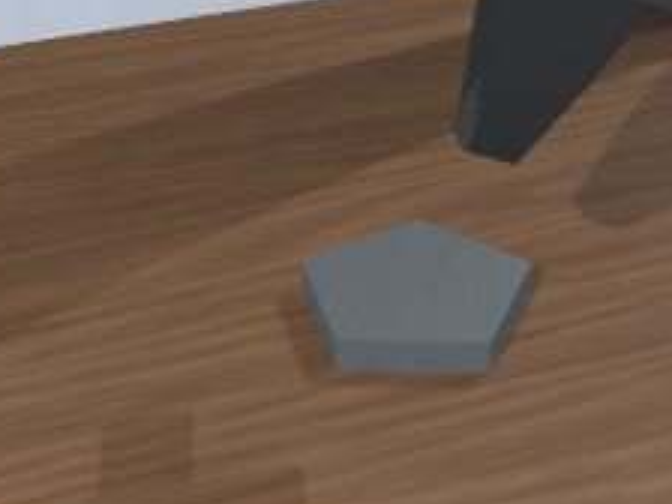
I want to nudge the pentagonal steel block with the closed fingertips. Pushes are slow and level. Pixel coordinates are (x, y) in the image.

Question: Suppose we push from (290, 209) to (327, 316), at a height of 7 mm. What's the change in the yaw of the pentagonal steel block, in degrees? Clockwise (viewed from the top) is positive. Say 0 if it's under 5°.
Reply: -43
